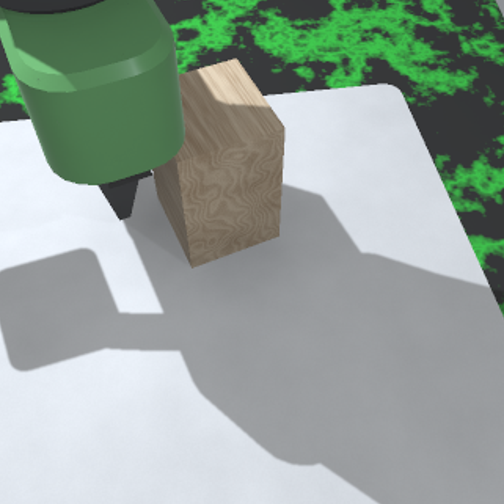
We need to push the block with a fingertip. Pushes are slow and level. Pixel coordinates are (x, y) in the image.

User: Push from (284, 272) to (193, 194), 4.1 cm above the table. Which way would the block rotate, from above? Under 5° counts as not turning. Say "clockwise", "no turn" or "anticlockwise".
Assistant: clockwise
